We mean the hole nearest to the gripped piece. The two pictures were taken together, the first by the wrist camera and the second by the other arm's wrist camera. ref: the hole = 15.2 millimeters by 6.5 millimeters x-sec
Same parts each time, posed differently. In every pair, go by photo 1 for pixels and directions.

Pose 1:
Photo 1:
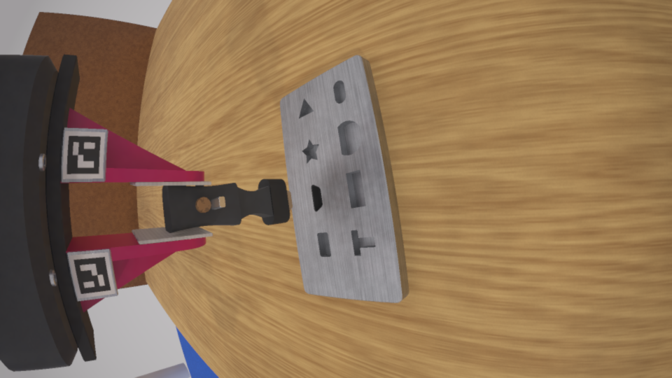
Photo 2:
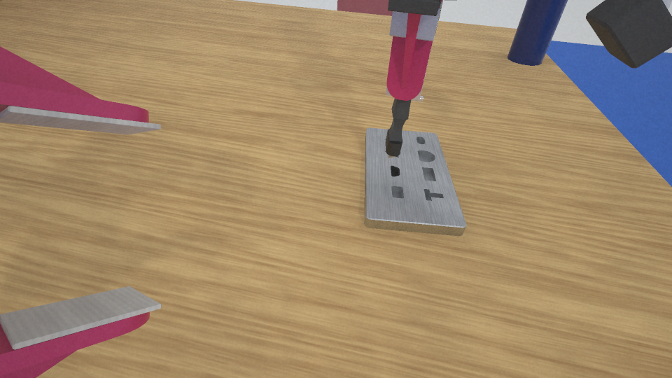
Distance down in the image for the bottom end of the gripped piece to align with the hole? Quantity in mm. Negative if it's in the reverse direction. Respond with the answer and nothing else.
-1

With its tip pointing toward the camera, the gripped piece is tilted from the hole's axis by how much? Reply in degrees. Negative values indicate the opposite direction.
-2

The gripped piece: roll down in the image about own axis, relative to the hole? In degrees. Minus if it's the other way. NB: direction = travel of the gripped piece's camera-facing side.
0

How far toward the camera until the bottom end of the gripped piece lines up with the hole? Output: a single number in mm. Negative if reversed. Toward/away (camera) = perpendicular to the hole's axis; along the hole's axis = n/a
6

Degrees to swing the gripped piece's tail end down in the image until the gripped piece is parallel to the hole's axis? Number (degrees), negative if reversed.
0

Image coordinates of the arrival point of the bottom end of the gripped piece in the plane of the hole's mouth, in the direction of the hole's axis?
[310, 198]

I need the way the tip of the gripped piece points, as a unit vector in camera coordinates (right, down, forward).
[0.61, -0.02, 0.79]

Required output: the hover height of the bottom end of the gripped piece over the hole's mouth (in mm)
16

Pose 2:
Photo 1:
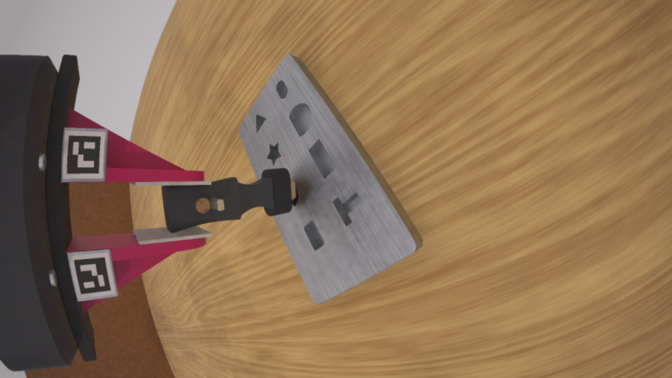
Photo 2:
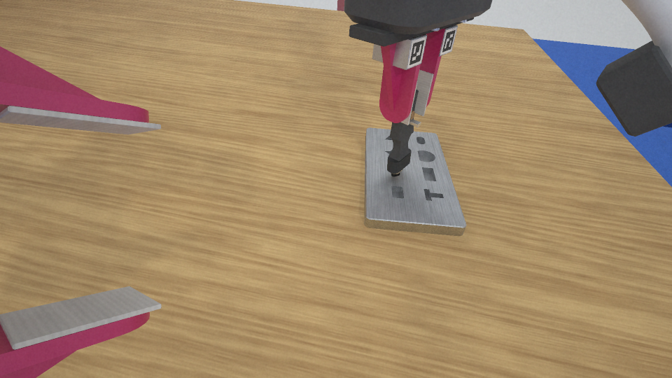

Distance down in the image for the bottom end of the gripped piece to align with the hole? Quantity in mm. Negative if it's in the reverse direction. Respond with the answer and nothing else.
1

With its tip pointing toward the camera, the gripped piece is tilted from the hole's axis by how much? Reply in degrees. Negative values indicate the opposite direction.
2

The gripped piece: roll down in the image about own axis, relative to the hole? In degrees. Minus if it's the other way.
38

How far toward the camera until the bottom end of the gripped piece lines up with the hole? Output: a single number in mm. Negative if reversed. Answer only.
-2

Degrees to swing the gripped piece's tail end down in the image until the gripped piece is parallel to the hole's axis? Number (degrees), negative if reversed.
-6

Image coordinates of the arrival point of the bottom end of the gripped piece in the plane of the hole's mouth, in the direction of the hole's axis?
[293, 189]

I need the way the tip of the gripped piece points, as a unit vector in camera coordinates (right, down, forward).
[0.66, -0.12, 0.74]

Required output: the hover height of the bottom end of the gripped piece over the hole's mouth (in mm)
1

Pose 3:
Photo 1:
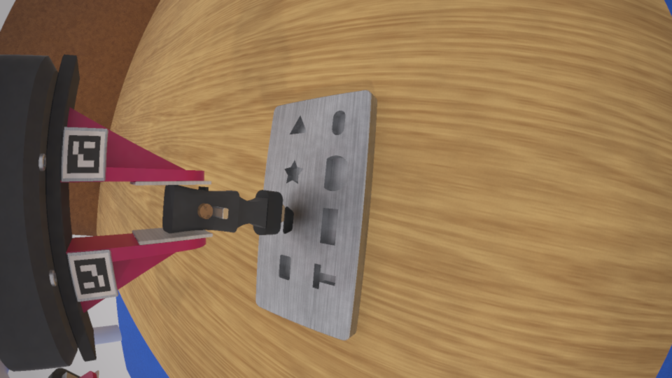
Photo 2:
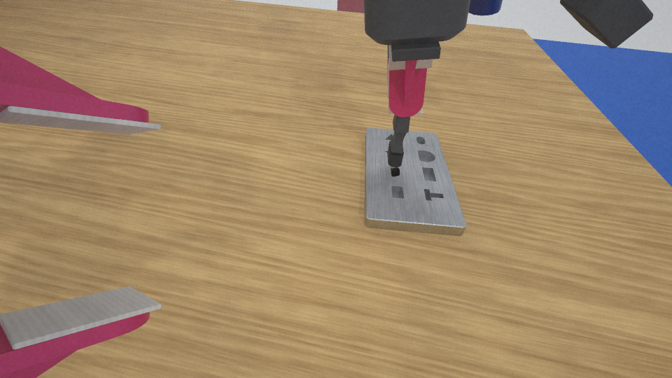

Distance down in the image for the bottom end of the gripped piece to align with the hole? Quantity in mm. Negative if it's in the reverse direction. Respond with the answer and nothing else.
4

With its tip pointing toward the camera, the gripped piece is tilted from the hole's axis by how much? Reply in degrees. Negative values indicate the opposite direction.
0

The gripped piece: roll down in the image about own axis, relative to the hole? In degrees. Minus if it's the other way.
0

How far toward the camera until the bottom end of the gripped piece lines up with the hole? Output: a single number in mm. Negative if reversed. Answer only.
2

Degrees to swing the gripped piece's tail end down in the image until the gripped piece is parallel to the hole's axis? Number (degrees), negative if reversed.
-1

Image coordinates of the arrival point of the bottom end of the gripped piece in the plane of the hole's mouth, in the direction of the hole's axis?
[286, 213]

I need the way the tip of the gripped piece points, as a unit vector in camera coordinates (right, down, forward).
[0.51, 0.09, 0.85]

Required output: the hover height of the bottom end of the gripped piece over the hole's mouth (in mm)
4

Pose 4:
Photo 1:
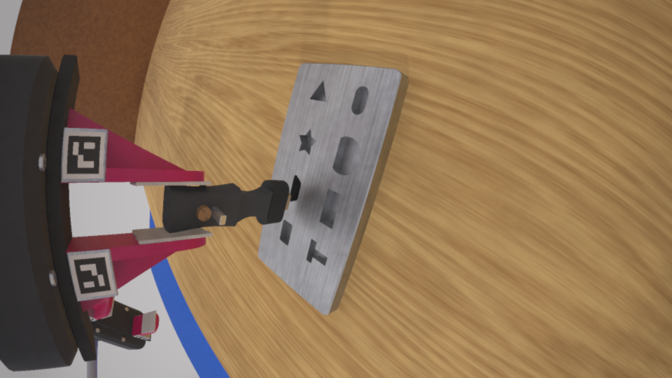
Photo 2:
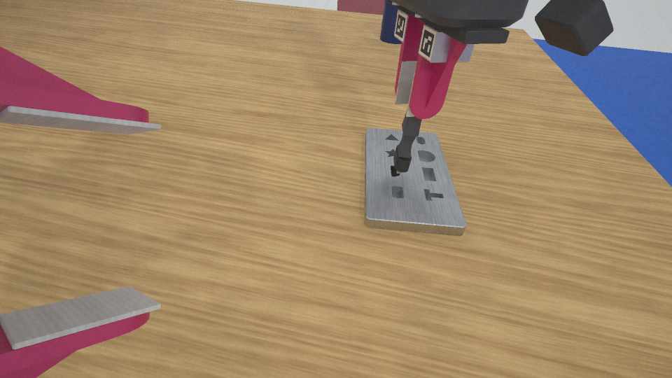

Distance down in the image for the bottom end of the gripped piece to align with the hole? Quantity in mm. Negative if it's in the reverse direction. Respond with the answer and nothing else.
-6

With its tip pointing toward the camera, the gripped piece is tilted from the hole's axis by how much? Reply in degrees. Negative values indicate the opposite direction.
-4

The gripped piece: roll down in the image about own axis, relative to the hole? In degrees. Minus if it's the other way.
1

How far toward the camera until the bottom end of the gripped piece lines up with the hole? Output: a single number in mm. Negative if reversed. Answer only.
1

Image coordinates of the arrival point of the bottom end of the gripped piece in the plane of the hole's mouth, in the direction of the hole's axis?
[294, 200]

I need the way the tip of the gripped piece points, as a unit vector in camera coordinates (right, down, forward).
[0.58, -0.02, 0.81]

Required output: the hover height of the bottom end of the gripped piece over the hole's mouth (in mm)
6

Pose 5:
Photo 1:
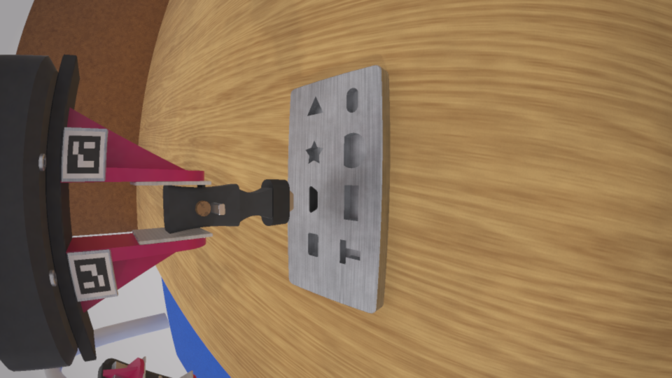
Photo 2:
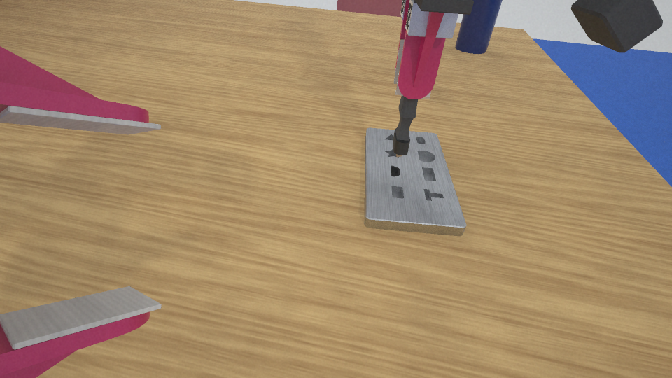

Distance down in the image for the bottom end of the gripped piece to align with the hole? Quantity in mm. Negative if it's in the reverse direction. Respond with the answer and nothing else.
0

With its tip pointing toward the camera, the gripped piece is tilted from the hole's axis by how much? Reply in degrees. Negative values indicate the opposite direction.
0

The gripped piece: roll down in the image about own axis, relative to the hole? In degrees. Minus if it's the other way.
0

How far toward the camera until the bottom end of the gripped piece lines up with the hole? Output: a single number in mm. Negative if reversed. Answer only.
0

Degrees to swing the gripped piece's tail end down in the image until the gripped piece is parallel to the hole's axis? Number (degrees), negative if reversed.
0

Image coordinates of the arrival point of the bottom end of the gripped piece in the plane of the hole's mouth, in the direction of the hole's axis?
[313, 199]

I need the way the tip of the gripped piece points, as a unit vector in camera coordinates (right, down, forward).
[0.63, -0.02, 0.77]

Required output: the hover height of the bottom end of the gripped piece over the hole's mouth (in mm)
18
